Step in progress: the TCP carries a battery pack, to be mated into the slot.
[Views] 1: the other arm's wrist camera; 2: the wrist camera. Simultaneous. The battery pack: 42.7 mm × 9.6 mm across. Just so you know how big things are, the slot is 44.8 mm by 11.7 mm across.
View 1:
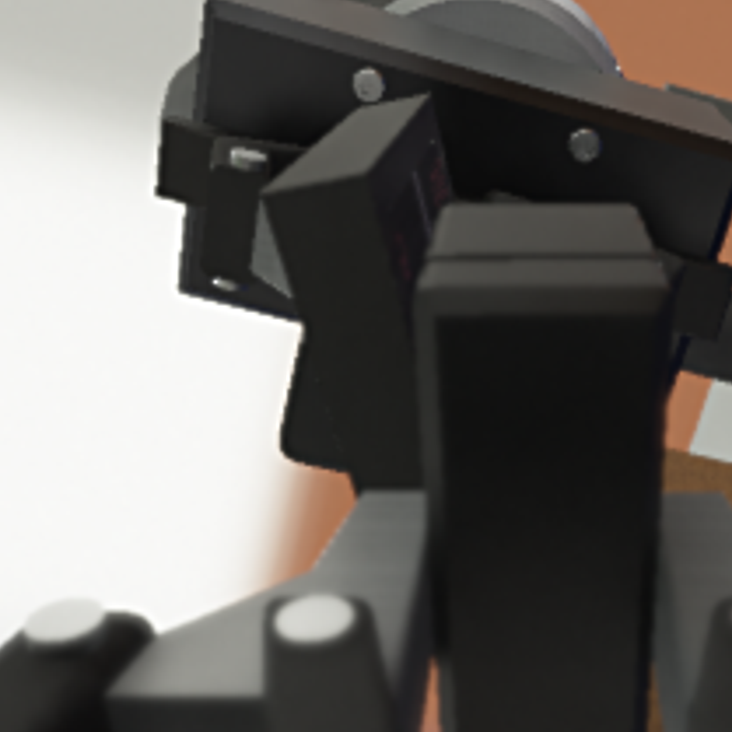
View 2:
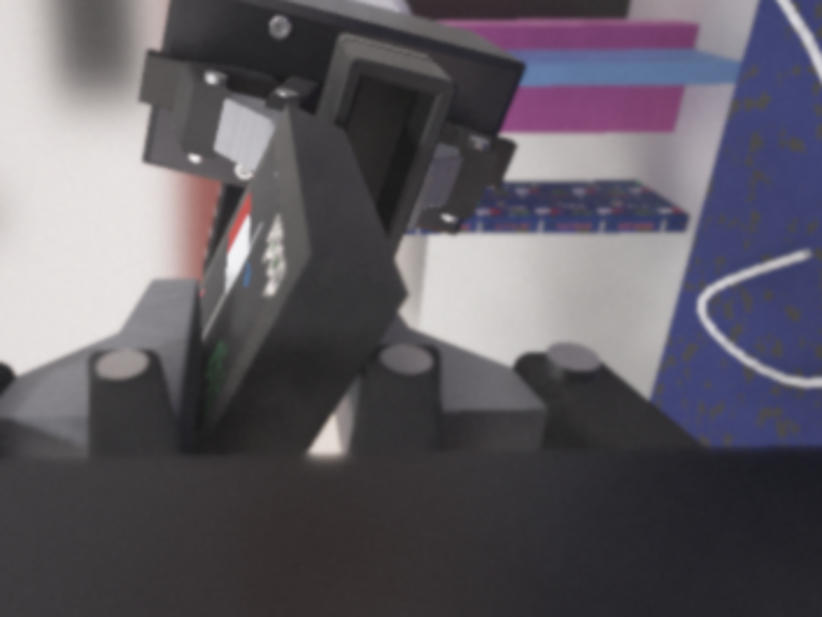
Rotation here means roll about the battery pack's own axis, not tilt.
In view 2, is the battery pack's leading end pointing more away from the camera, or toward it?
away

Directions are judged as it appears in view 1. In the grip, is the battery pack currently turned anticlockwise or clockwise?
anticlockwise

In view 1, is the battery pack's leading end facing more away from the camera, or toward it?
toward

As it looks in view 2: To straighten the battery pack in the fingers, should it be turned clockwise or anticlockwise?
anticlockwise

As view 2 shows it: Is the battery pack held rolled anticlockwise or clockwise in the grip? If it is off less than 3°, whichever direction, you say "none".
clockwise
